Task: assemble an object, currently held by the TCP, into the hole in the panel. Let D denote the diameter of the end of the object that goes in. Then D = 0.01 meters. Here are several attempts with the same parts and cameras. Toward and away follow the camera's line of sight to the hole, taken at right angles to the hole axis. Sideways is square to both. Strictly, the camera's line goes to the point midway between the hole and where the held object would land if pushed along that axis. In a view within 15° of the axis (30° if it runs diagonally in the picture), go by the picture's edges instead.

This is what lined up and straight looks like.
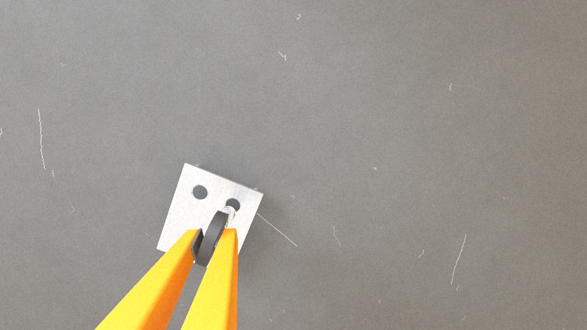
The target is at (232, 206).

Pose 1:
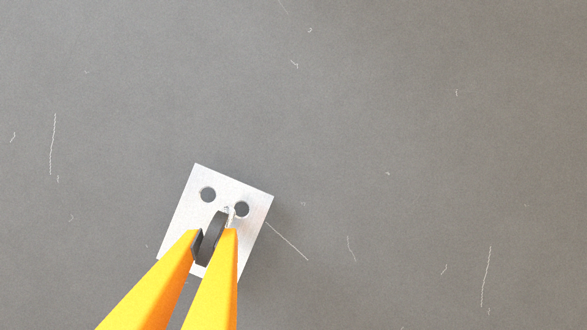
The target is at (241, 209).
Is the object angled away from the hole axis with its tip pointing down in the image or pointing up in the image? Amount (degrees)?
11° up
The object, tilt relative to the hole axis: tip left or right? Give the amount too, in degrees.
0°
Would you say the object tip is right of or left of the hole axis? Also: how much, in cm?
0.80 cm left
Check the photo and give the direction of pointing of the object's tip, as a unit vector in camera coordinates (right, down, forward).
[0.02, -0.23, 0.97]
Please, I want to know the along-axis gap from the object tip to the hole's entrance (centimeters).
0.16

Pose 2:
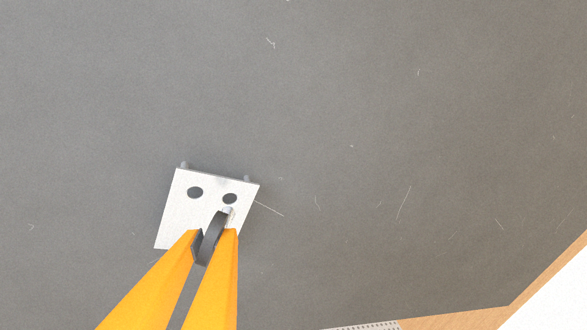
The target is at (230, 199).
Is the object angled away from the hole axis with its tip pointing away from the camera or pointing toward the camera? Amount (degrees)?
19° away
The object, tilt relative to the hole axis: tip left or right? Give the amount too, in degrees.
17° right
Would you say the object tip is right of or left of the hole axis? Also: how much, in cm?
0.22 cm left
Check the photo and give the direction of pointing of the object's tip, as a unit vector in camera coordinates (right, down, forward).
[0.02, -0.23, 0.97]
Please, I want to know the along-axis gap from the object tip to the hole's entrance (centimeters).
1.69

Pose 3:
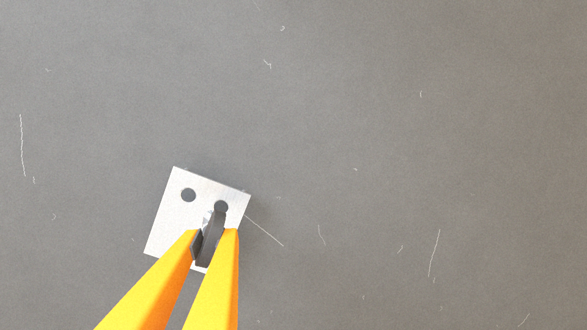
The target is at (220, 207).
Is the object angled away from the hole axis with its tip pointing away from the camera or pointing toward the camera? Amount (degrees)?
9° away
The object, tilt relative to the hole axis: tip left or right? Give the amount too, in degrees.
10° left
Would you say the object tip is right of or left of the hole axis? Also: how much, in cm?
0.23 cm left
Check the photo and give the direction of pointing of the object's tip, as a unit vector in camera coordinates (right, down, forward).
[-0.28, -0.15, 0.95]
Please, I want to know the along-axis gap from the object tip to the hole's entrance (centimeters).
1.66

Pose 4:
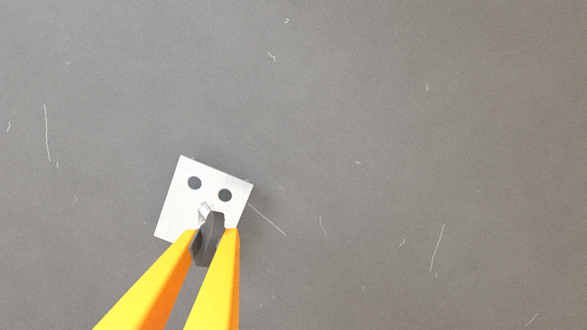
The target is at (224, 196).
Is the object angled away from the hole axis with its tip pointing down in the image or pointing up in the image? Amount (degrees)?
7° up
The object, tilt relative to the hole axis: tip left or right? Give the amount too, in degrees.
21° left
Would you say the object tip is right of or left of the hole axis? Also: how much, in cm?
0.49 cm left
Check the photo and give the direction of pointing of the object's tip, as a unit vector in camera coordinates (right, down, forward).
[-0.35, -0.34, 0.88]
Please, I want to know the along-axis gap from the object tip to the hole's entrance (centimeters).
2.75

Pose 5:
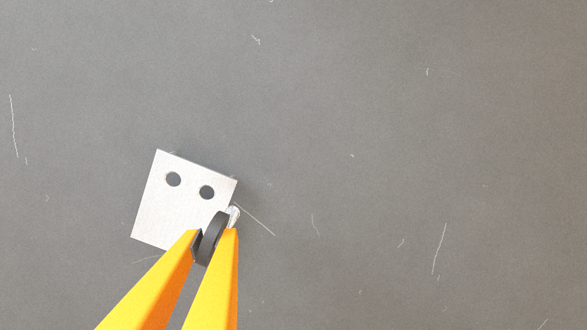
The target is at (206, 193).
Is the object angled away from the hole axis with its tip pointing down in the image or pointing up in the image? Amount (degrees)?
0°
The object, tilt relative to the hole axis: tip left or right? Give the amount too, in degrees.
4° right
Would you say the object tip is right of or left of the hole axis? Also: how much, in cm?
1.99 cm right
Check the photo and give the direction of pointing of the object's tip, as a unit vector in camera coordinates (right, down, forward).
[0.09, -0.24, 0.97]
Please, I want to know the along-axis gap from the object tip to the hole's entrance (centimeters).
0.98

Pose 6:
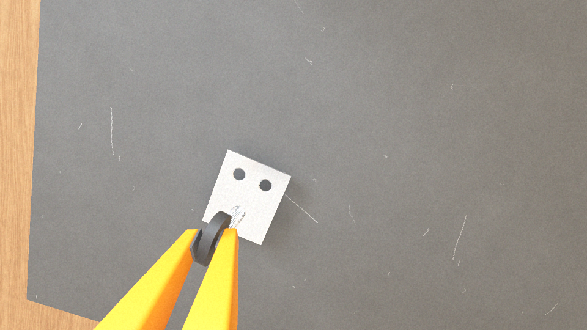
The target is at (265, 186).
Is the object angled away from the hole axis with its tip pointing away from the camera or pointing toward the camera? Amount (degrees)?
4° toward
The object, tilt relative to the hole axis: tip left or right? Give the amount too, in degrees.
6° right
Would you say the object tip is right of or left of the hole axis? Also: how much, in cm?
0.67 cm left
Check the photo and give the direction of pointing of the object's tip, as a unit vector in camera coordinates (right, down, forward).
[0.21, -0.24, 0.95]
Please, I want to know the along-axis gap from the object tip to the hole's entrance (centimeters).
5.20

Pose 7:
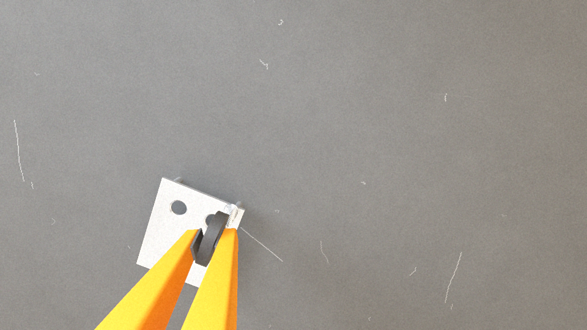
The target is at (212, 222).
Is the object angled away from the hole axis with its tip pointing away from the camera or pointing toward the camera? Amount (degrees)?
2° toward
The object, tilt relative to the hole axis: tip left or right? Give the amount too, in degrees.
0°
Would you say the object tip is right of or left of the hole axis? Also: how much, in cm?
0.56 cm right
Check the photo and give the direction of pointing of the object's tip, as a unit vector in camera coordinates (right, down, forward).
[0.07, -0.28, 0.96]
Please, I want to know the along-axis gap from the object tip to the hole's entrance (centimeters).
0.03
